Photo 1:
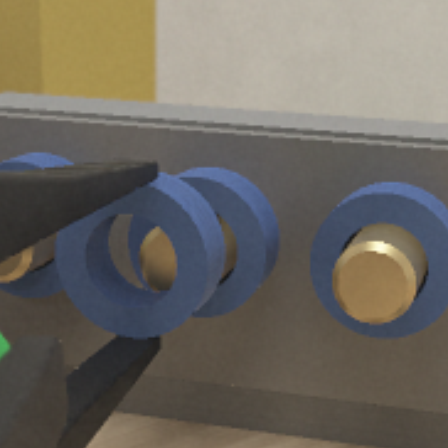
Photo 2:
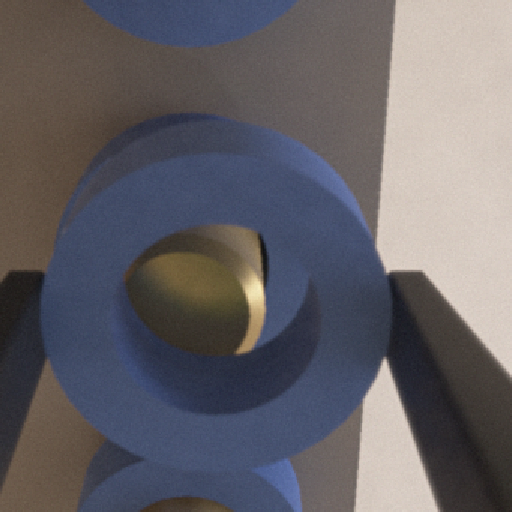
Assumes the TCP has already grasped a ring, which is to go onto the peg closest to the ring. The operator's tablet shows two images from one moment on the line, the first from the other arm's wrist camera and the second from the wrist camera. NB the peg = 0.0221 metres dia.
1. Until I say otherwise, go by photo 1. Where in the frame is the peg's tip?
[175, 264]
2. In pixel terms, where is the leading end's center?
[151, 247]
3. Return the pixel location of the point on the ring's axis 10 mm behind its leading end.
[138, 255]
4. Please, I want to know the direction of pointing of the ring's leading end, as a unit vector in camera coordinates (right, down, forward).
[0.23, -0.32, 0.92]
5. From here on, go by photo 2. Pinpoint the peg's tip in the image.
[183, 315]
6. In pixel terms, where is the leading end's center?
[216, 272]
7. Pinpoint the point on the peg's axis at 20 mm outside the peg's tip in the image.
[176, 386]
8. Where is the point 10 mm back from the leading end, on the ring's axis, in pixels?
[216, 303]
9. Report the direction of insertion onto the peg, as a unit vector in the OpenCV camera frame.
[0.01, -0.38, 0.93]
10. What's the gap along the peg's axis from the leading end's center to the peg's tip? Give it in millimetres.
0.4 mm
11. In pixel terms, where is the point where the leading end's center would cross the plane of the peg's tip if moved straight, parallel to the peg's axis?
[216, 271]
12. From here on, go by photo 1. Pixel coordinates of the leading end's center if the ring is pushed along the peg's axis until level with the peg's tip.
[152, 246]
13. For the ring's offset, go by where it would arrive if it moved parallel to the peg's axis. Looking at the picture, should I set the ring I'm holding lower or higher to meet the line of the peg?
lower
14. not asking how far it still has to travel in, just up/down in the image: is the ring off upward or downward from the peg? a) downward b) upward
b
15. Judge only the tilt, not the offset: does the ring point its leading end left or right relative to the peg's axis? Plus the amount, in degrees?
1° left
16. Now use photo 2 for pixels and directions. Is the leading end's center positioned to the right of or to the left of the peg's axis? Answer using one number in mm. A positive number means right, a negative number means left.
4.0
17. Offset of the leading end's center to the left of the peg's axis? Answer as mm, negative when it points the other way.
-4.0
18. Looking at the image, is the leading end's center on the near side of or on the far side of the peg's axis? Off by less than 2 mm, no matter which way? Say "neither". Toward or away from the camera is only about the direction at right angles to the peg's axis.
Near side
